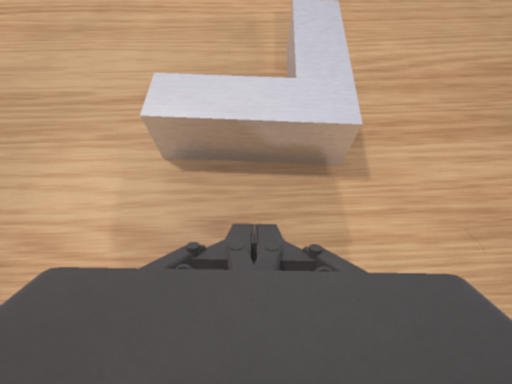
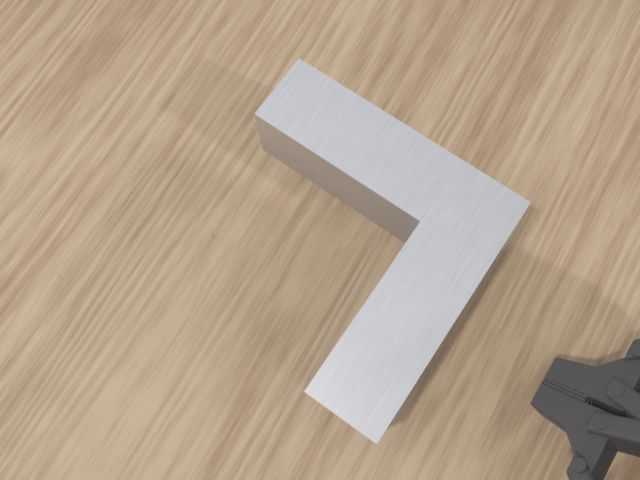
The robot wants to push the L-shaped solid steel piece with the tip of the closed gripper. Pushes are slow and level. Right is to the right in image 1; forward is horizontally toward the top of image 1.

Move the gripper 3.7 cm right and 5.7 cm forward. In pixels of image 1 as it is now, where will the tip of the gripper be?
[322, 134]

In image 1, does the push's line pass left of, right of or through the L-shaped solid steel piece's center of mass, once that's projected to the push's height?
Right of it

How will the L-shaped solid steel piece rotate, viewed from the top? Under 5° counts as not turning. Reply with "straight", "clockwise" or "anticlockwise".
anticlockwise

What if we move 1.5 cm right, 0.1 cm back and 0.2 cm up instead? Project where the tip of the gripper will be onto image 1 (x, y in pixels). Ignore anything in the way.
[288, 236]
